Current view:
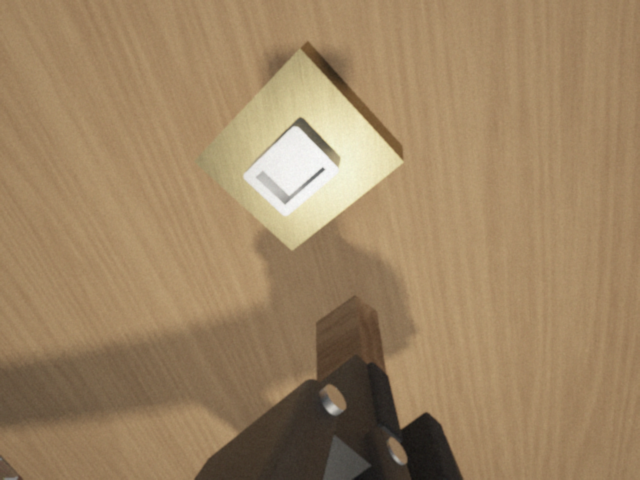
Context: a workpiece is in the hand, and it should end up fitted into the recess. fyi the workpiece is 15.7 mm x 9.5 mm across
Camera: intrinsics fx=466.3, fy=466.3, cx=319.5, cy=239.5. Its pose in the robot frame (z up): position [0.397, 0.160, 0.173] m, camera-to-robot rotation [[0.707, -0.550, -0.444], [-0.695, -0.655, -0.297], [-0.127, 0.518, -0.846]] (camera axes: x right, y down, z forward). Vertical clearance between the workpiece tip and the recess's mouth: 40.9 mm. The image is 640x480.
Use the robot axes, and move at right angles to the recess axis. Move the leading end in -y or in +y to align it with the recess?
+y

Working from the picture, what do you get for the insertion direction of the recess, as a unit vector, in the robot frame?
[0.00, 0.00, -1.00]

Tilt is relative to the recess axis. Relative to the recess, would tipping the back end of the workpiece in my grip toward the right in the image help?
No

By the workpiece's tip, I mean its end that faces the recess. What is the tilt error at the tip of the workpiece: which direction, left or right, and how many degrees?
Left, 9°

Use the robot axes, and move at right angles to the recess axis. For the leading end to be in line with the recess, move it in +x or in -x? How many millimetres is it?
1.9 mm +x

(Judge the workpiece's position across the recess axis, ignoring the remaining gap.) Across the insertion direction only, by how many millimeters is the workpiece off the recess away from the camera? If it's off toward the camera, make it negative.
+20.7 mm

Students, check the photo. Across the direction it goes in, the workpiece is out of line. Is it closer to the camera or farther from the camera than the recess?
Farther

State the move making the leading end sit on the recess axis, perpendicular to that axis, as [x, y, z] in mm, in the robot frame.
[1.9, 35.2, 0.0]

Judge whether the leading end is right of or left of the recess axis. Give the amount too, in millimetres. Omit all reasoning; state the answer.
28.6 mm right
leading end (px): (346, 316)
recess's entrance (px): (290, 173)
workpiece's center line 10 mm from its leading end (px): (348, 343)
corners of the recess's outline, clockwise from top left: (255, 177), (295, 138), (326, 169), (285, 205)
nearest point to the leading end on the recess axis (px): (262, 233)
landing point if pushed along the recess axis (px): (354, 243)
